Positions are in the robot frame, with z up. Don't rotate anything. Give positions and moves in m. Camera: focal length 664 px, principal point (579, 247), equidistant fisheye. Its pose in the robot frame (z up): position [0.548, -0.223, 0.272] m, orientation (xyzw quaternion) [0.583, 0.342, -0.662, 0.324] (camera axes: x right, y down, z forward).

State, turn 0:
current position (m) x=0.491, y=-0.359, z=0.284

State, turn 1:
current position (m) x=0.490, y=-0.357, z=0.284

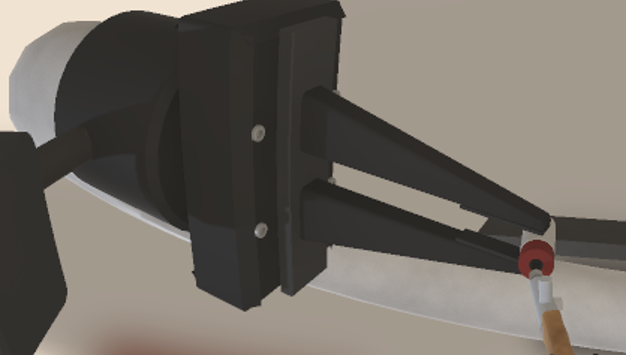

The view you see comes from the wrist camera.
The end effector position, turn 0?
x=0.491, y=-0.359, z=0.284
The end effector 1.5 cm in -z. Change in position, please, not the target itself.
x=0.000, y=0.000, z=-0.015
